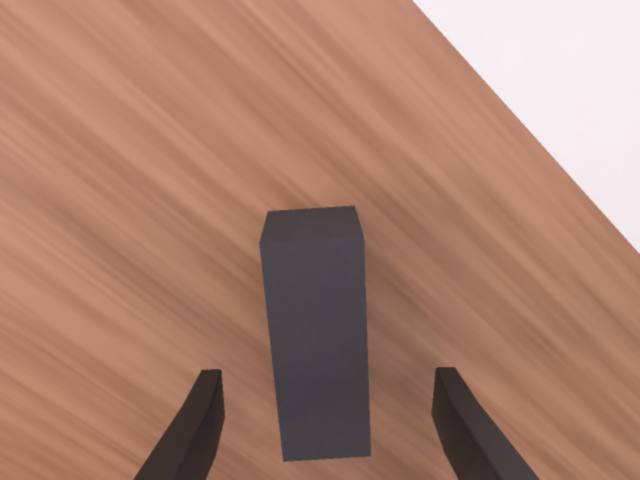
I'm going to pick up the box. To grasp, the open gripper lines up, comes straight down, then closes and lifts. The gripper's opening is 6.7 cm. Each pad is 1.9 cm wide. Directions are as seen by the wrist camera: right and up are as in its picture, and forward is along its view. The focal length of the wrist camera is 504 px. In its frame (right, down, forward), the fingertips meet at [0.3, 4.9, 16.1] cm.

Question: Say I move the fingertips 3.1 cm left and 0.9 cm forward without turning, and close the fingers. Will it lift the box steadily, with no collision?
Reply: No.
